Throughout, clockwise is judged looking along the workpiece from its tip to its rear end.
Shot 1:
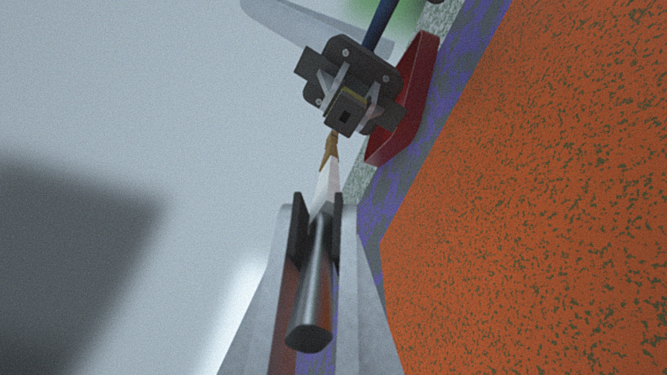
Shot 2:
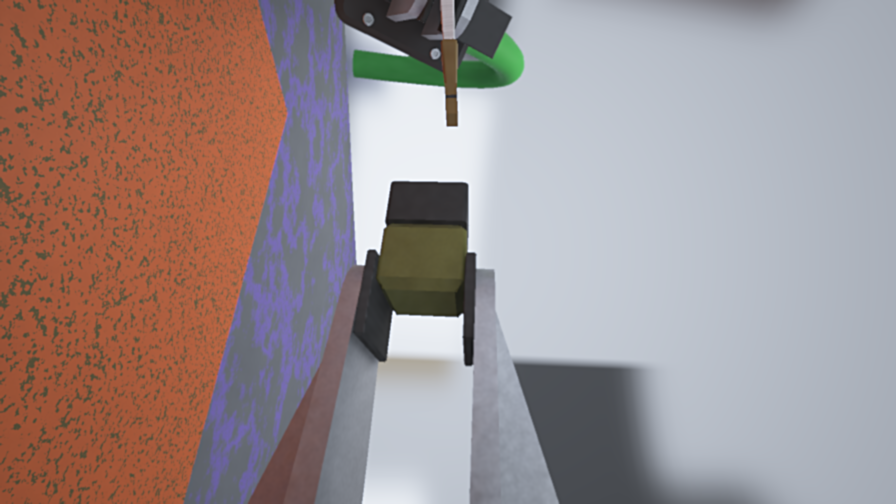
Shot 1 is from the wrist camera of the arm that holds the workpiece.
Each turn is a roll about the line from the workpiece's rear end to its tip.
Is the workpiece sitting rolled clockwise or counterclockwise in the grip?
counterclockwise
